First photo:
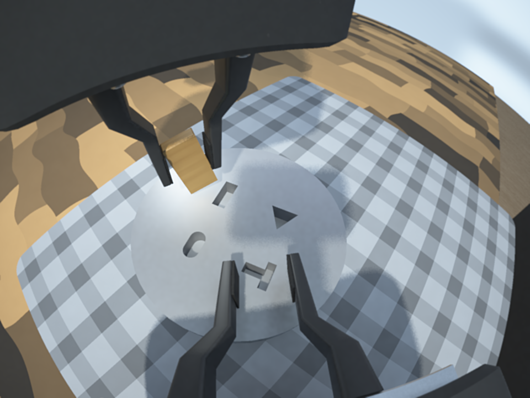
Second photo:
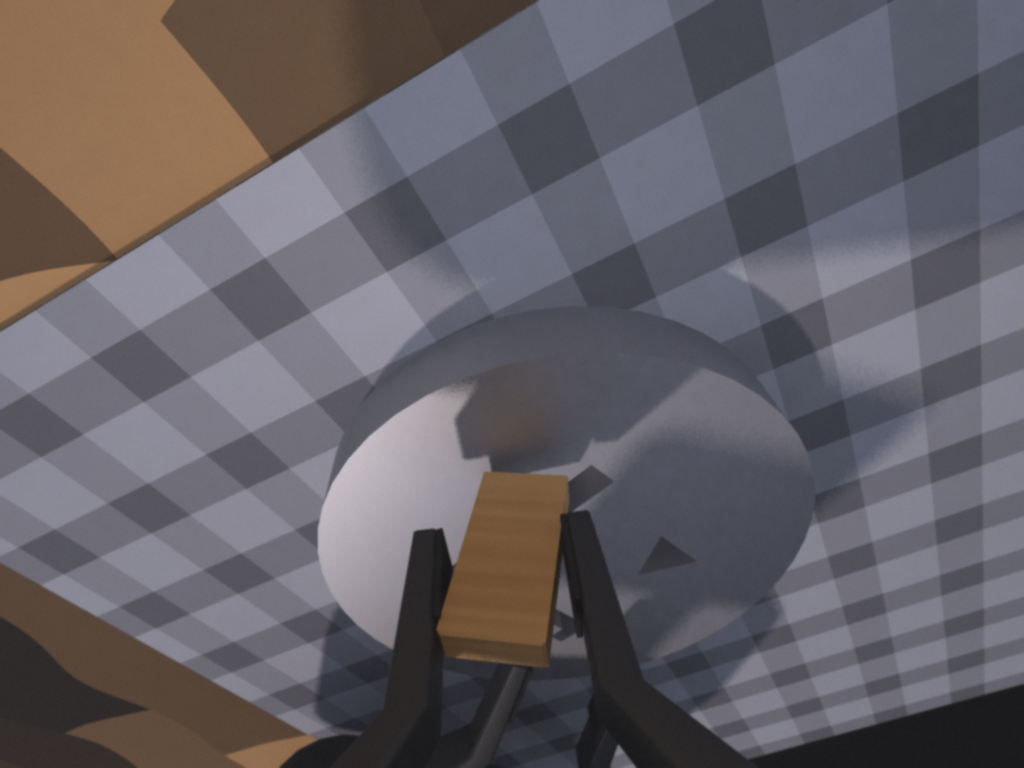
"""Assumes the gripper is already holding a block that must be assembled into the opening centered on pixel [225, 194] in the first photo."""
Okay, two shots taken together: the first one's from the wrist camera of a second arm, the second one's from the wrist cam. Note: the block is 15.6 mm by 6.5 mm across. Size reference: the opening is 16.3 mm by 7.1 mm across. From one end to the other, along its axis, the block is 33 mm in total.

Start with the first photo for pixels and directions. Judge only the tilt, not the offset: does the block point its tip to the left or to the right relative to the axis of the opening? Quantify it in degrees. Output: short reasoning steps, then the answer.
Tip at x=202, y=183
30 mm back along its center line: x=179, y=144
If it were straight, that would be at x=195, y=139
The difference has a component of 16.4 px to the left
At about 2.28 px/mm, that's 16.4 / 2.28 = 7.2 mm
Its back end leans asin(7.2 / 30) = 14° that way, so its tip points to the right
Final answer: 14° right
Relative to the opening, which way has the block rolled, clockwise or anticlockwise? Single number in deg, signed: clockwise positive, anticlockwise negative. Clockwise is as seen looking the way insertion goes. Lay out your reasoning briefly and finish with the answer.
Across its tip, its midline runs from x=190, y=190 to x=215, y=176
Matched to the opening, that would run from x=196, y=194 to x=209, y=172
So it's rolled about 40° clockwise
Final answer: 40
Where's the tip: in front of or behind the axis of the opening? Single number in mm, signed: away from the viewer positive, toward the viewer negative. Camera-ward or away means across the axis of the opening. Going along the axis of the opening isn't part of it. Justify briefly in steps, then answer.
The first photo: tip at x=202, y=183, opening at x=225, y=194
The second photo: tip at x=527, y=484, opening at x=572, y=495
Let g be the gap along the axis, d the offset away from the first photo's camera, and s the offset to the right in the first photo
s ≈ -10.9 mm
In the first photo it looks 6.6 mm out along the axis: 0.6 g + 0.8 d + 0.05 s = 6.6
In the second photo it looks -3.6 mm out along the axis: 0.74 g - 0.62 d + 0.24 s = -3.6
Solving: g = 3.8 mm, d = 6.1 mm
Final answer: 6.1
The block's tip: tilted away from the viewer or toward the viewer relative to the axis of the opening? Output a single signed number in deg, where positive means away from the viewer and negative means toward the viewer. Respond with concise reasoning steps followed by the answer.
Tip at x=202, y=183
30 mm back along its center line: x=179, y=144
If it were straight, that would be at x=195, y=139
The difference has a component of 1.1 px toward the viewer
At about 1.49 px/mm, that's 1.1 / 1.49 = 0.7 mm
Its back end leans asin(0.7 / 30) = 1° that way, so its tip points away from the viewer
Final answer: 1
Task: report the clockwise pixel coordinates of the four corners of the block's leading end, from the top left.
x=189, y=186, x=213, y=173, x=216, y=180, x=192, y=193
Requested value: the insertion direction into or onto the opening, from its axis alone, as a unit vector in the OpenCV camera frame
[-0.08, 0.59, 0.81]
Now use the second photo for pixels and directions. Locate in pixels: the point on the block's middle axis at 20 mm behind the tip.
x=508, y=572
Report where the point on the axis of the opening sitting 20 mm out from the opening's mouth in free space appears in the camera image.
x=590, y=580
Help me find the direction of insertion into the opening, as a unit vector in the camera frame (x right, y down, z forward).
[-0.07, -0.59, 0.81]
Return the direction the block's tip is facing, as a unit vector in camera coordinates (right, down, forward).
[0.17, -0.57, 0.81]
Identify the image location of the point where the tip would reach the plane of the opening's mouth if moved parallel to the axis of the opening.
x=525, y=469
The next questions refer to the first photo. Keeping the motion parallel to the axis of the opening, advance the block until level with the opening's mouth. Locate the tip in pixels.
x=203, y=188
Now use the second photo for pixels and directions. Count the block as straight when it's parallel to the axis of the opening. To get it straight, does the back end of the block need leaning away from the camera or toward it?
Away from the camera
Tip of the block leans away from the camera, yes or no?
Yes
